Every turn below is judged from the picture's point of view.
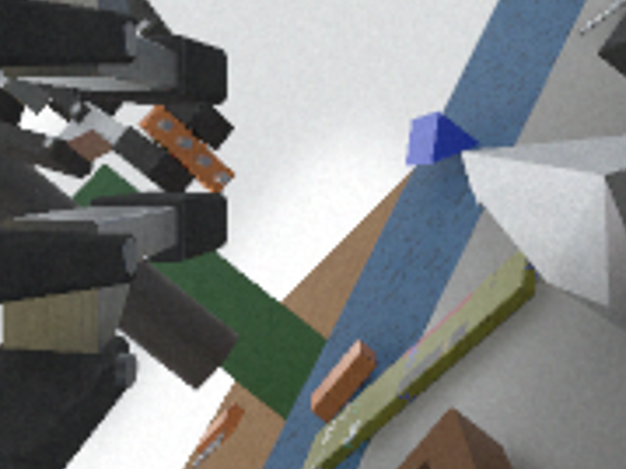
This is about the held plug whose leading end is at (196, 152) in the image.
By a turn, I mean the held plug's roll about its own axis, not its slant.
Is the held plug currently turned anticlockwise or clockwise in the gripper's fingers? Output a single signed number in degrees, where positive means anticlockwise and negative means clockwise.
-4
